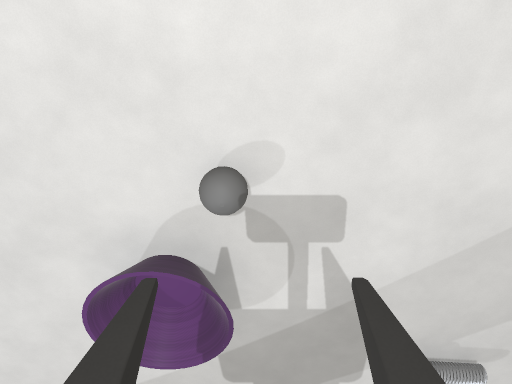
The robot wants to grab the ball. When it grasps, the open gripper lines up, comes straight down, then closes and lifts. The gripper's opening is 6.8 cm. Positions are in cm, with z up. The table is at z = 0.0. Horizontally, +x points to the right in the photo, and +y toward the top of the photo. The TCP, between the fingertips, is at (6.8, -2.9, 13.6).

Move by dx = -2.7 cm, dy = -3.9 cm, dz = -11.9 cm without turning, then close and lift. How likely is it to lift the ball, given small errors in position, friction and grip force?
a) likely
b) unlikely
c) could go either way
a

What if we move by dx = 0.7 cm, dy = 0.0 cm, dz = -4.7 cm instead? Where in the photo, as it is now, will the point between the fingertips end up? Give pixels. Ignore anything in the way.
(270, 204)

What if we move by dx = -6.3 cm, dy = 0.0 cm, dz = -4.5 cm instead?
(112, 207)
